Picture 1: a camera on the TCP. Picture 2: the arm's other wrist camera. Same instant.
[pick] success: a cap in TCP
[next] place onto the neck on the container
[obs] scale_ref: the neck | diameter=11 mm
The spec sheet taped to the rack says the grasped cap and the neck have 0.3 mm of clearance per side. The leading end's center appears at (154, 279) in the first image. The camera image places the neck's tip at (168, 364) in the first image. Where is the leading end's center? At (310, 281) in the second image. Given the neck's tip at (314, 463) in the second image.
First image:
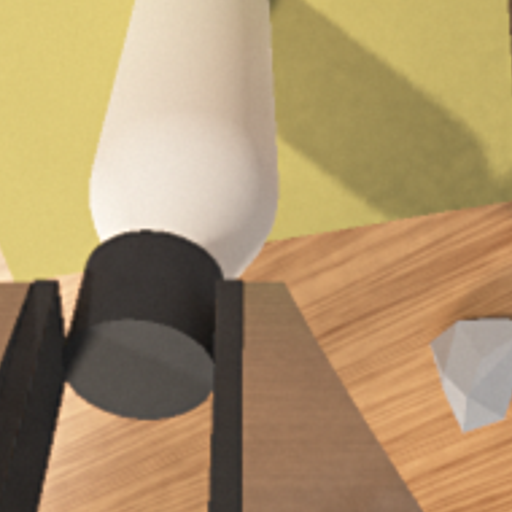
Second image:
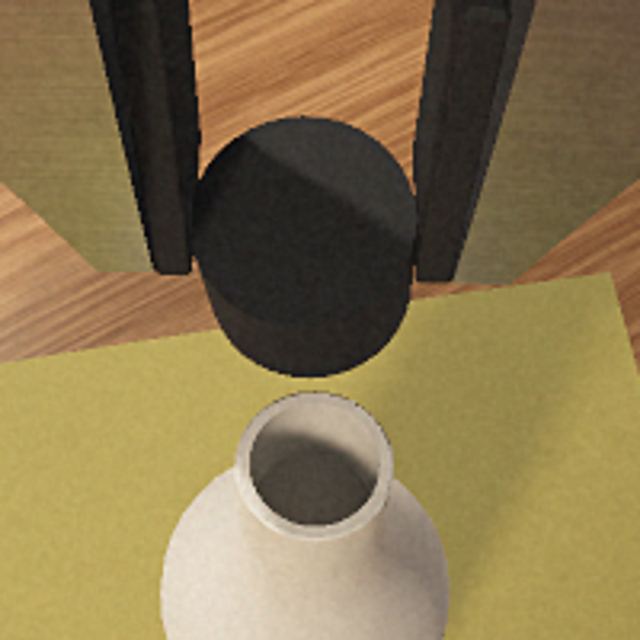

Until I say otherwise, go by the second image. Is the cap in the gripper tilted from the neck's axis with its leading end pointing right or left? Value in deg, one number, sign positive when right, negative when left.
3.0

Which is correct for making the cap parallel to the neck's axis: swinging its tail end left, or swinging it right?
Right

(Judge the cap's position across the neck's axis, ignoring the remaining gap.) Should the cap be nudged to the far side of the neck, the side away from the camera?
No

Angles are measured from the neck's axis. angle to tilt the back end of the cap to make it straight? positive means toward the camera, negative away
-7.7°
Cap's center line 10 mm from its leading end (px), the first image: (141, 354)
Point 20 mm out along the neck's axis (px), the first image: (153, 511)
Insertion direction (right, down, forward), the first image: [0.00, -0.53, 0.85]
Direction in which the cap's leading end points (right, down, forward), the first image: [0.05, -0.64, 0.77]
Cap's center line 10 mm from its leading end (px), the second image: (304, 230)
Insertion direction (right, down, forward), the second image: [0.04, 0.35, 0.94]
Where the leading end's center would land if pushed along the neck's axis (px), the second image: (309, 291)
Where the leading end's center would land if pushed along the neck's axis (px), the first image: (156, 269)

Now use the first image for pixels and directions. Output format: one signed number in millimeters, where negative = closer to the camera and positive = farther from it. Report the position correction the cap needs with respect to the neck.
13.0

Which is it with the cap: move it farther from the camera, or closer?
Move it farther from the camera, 13.0 mm.

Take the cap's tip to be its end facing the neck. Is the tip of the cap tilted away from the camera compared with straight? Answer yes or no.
no
